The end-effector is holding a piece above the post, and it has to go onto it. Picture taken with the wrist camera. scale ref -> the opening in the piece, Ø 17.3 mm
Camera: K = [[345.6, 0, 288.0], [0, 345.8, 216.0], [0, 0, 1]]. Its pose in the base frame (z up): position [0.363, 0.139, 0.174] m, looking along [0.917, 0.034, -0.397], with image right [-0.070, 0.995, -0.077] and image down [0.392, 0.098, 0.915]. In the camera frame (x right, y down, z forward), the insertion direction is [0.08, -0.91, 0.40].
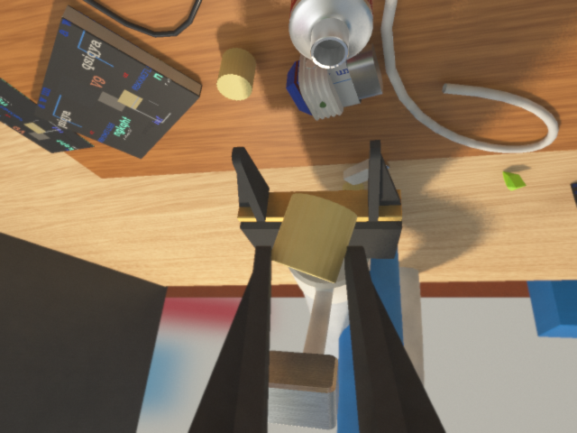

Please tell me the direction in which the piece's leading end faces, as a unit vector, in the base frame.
[-0.25, 0.25, -0.93]
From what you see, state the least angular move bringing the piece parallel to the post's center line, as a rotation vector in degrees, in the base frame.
[-15, -15, 0]
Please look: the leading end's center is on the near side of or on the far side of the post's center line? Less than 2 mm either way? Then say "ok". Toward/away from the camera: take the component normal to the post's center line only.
Near side
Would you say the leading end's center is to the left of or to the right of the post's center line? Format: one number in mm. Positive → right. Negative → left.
0
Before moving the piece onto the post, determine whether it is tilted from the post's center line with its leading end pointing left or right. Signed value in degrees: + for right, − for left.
16
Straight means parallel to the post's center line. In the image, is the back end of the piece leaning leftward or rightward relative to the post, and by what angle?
Leftward, 16°
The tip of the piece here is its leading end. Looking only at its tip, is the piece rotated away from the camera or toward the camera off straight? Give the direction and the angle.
Toward the camera, 13°
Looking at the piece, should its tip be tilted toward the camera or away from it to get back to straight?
away
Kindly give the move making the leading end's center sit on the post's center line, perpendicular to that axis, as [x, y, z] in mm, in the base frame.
[4.3, 0.3, 0.0]
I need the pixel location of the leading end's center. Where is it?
[324, 206]
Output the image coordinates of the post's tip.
[329, 53]
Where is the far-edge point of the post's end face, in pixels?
[328, 68]
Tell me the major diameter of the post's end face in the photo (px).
39 px
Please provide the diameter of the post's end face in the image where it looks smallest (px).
32 px
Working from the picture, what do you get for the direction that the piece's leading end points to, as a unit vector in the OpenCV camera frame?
[0.34, -0.93, 0.15]
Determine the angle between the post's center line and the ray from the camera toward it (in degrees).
41°
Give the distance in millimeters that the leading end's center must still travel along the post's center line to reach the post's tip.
71 mm
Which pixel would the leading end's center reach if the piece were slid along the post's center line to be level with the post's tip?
[330, 44]
